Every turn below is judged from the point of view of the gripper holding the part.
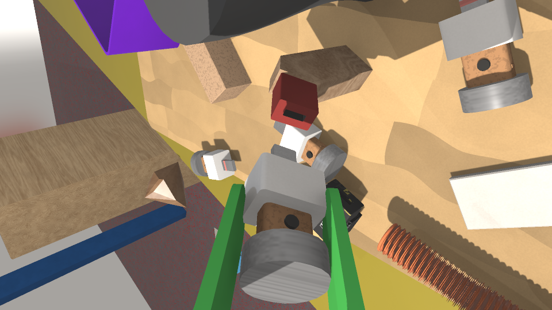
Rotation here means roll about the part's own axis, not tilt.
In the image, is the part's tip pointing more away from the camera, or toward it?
Away
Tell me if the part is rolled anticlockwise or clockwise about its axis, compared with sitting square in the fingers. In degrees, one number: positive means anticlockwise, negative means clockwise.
-24
